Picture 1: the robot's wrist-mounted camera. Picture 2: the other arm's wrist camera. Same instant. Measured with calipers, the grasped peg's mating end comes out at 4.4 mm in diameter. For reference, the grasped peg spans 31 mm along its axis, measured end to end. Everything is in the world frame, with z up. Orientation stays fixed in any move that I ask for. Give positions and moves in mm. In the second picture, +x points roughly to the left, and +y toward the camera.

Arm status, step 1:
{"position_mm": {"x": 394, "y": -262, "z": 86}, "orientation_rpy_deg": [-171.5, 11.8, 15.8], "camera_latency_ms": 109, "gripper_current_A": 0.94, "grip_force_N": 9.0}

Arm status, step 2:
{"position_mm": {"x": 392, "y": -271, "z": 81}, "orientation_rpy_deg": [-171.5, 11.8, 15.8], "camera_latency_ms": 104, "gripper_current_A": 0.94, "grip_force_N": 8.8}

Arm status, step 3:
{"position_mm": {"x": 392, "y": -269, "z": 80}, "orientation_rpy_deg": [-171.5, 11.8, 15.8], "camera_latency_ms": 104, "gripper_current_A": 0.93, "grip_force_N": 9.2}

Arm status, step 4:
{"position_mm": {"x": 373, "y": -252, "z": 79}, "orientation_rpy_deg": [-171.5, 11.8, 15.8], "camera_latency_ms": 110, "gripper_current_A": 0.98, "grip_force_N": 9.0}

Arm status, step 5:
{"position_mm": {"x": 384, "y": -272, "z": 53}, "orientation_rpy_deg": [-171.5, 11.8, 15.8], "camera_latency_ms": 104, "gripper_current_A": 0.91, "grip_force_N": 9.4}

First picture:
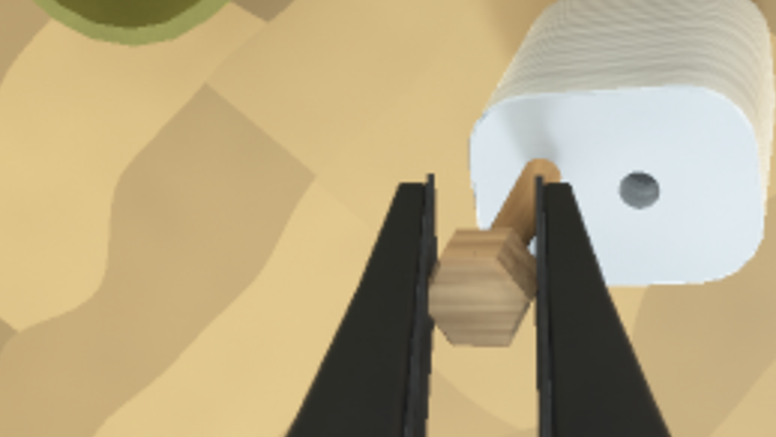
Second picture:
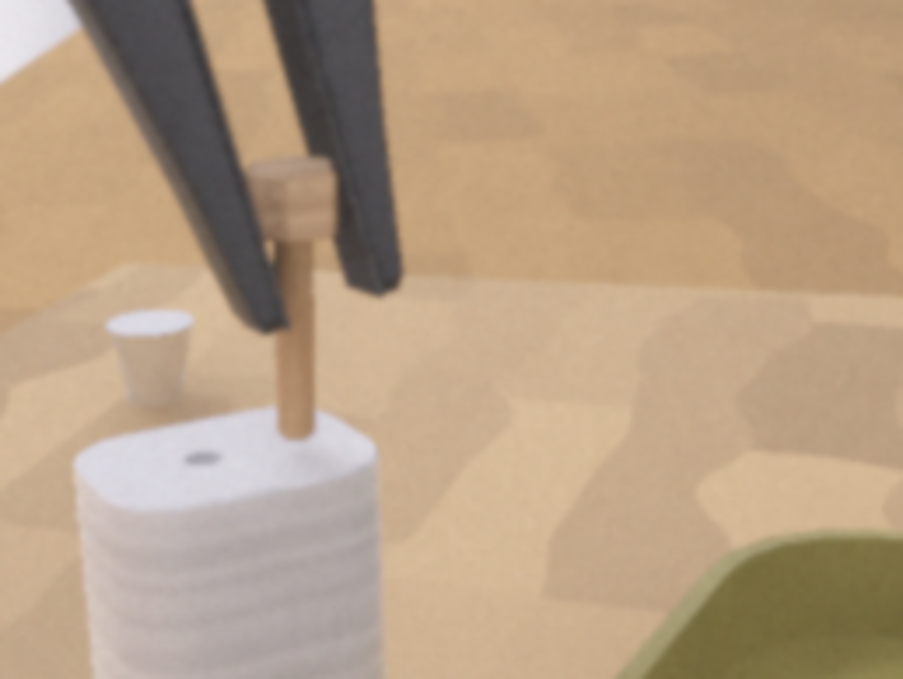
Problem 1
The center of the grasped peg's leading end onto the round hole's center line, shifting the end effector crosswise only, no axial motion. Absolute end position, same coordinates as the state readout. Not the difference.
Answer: {"x": 395, "y": -271, "z": 53}

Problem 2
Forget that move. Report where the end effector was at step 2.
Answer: {"x": 392, "y": -271, "z": 81}

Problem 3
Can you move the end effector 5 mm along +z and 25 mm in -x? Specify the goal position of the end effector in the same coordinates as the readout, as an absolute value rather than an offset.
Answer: {"x": 359, "y": -272, "z": 58}
